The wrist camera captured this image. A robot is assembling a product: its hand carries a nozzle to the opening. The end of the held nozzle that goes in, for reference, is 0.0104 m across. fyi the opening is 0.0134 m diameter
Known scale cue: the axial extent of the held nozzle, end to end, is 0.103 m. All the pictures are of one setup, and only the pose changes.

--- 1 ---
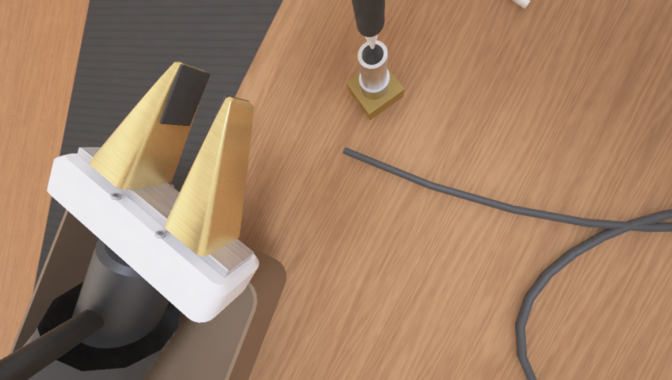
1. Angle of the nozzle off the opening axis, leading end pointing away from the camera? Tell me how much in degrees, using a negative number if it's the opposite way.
11
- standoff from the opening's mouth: 0.3 mm

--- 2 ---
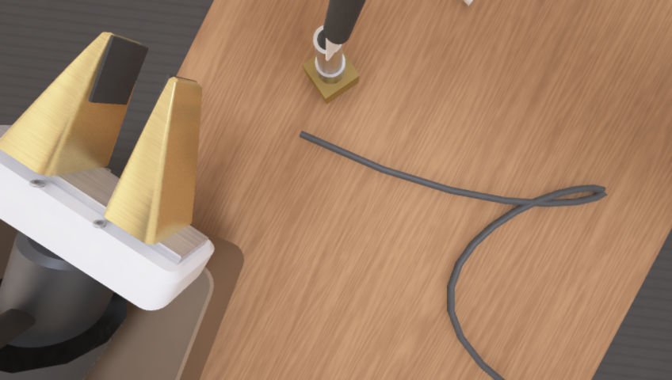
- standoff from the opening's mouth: 0.4 mm
